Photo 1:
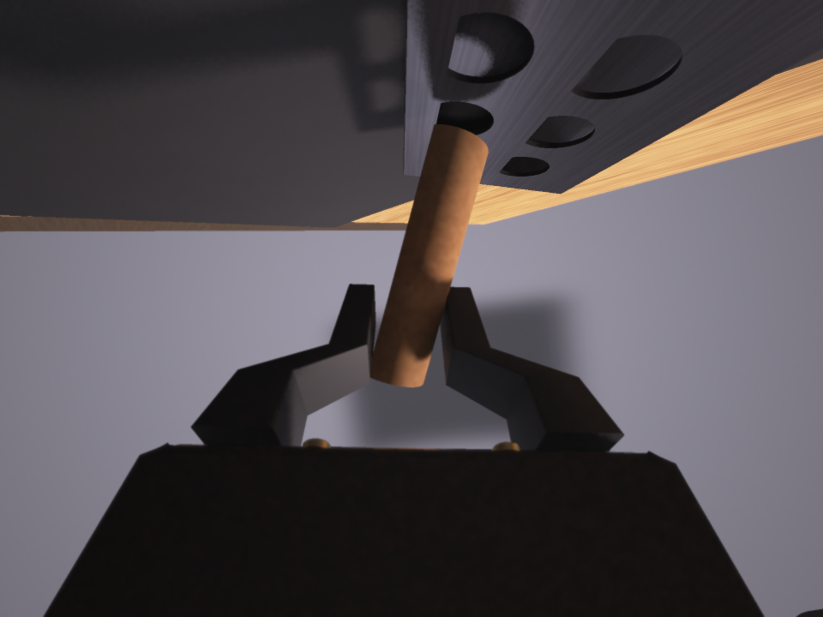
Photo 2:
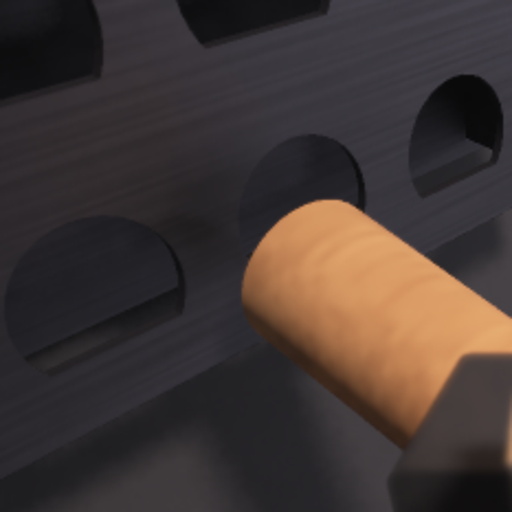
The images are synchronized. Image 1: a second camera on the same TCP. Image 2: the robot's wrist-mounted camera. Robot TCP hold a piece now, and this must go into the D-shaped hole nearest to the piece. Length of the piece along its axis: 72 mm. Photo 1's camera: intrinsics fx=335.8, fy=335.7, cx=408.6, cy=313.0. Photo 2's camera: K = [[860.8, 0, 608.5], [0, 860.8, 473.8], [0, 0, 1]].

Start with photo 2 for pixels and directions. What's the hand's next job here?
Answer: Tilt the piece's rear end 6° toward the top of the picture and 6° toward the viewer, pivoting on its leading end. Shift the piece 7 mm toward the top of the picture and 4 mm away from the viewer. Then slide it straight in.
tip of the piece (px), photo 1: (451, 144)
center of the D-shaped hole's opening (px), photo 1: (457, 121)
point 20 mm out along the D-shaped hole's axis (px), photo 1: (450, 184)
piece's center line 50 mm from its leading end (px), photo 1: (407, 305)
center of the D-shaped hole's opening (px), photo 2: (306, 212)
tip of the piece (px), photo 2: (310, 273)
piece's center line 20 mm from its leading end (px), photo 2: (410, 349)
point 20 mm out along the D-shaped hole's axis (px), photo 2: (398, 262)
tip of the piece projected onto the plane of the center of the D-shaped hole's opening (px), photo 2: (261, 244)
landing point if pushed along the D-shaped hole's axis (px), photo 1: (456, 106)
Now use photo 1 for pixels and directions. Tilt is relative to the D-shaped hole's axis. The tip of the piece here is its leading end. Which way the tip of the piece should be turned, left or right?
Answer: It should be turned to the left.
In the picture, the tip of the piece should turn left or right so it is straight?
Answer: left
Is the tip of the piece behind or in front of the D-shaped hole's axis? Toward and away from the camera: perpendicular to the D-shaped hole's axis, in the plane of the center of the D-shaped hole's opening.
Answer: in front
